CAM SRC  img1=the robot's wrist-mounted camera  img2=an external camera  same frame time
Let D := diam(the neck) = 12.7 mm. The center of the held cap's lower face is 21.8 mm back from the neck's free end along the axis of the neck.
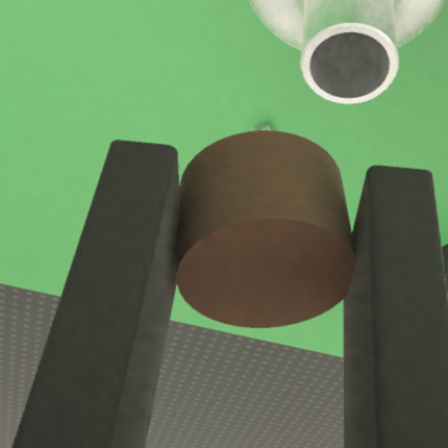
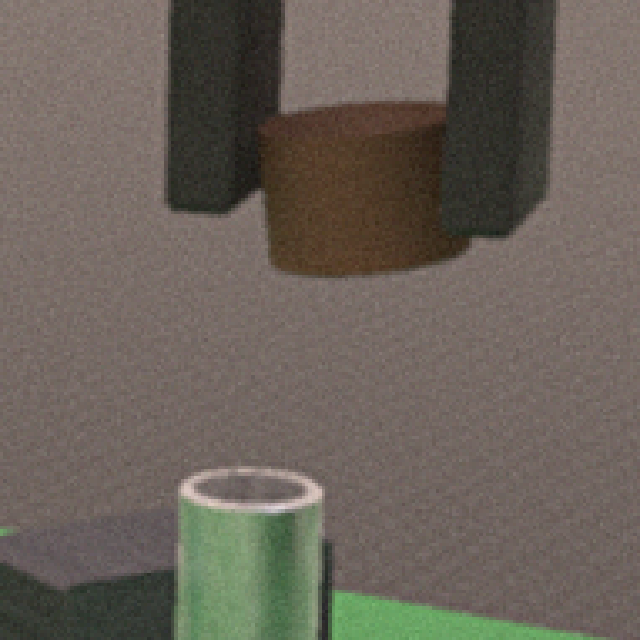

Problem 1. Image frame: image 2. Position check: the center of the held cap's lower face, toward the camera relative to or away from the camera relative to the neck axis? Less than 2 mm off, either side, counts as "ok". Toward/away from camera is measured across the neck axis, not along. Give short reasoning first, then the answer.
Image 2: leading end at (371, 255), neck at (251, 488)
Image 1: leading end at (261, 189), neck at (349, 66)
Let g be the gap along the axis, d the offset away from image 2's camera, and s the offset to the right in image 2
s ≈ 9.9 mm
In image 2 it looks 20.8 mm out along the axis: 0.96 g + 0.27 d = 20.8
In image 1 it looks 13.0 mm out along the axis: 0.59 g + 0.81 d + 0.05 s = 13.0
Solving: g = 21.8 mm, d = -0.4 mm
Answer: ok

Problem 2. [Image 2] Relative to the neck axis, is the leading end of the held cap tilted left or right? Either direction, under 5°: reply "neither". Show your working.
Leading end at (371, 255)
10 mm back along its center line: (360, 144)
If it were straight, that would be at (375, 144)
The difference has a component of 14.6 px left
At about 11.44 px/mm, that's 14.6 / 11.44 = 1.3 mm
Its rear end leans asin(1.3 / 10) = 7° that way, so its leading end points right
Answer: Right

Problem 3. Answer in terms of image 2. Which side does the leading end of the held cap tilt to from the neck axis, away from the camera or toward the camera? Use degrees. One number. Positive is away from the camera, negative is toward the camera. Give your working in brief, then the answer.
Leading end at (371, 255)
10 mm back along its center line: (360, 144)
If it were straight, that would be at (375, 144)
The difference has a component of 0.5 px away from the camera
At about 2.24 px/mm, that's 0.5 / 2.24 = 0.2 mm
Its rear end leans asin(0.2 / 10) = 1° that way, so its leading end points toward the camera
Answer: -1
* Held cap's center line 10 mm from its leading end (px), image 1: (266, 261)
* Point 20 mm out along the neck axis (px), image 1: (350, 175)
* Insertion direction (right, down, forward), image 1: [0.05, -0.75, 0.66]
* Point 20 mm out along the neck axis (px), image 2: (258, 270)
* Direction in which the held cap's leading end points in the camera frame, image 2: [0.10, 0.97, 0.23]
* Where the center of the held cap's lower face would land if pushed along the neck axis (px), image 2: (361, 493)
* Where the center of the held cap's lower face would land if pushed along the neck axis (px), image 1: (273, 70)

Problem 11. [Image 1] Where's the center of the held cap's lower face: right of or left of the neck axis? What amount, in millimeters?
9.8 mm left

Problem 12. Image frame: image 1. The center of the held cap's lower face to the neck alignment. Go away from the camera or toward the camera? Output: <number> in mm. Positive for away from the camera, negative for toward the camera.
-1.2

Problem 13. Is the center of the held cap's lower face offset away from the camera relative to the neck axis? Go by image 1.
Yes
